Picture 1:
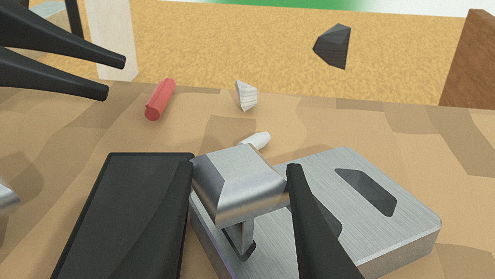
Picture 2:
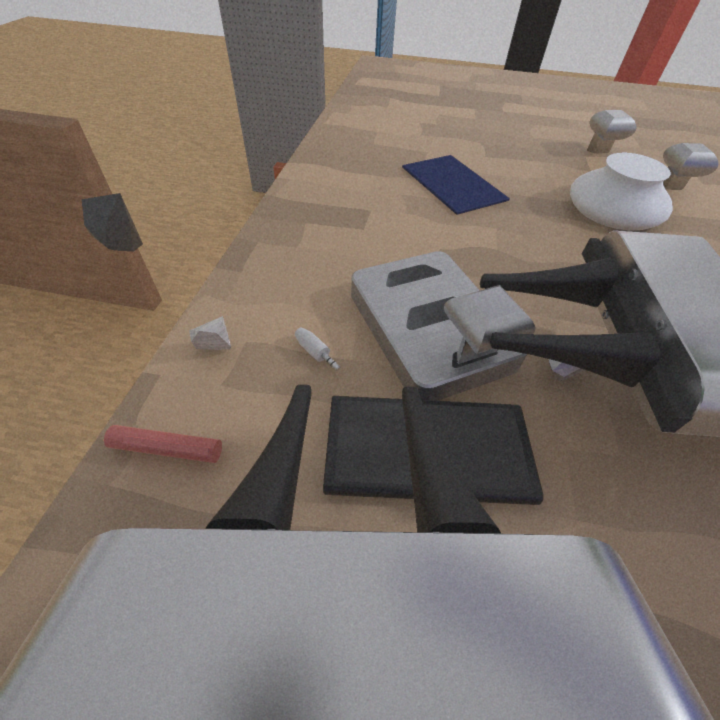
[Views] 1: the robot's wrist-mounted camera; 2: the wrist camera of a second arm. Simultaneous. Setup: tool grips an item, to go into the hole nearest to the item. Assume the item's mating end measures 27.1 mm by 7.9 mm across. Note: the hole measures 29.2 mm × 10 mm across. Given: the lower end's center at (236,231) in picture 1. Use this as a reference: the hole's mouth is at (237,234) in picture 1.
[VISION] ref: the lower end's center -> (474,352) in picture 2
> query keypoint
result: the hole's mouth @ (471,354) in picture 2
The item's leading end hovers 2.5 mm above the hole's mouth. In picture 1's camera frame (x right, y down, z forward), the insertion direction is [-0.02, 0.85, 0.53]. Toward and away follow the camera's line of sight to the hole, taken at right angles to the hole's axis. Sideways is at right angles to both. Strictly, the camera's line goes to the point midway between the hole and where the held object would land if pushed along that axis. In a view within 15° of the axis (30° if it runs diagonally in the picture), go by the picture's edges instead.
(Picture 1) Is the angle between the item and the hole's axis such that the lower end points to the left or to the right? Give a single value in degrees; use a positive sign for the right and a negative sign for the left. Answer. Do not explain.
0
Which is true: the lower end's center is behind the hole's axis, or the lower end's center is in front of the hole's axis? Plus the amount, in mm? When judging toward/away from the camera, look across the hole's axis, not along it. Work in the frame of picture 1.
In front, 0.9 mm
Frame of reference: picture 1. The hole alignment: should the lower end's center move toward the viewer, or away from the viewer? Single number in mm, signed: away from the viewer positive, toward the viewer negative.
0.9
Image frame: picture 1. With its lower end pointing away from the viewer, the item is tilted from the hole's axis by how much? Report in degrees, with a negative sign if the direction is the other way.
0
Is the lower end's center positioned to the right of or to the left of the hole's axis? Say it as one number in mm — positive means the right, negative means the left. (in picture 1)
-0.5
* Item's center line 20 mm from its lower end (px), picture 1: (236,195)
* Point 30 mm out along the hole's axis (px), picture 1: (237,179)
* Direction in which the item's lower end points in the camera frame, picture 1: [-0.02, 0.85, 0.53]
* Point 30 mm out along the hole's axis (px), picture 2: (486,316)
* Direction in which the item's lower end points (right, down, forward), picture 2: [-0.04, 0.63, 0.78]
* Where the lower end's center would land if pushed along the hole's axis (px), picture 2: (473,355)
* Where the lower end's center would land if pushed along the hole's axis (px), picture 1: (235,235)
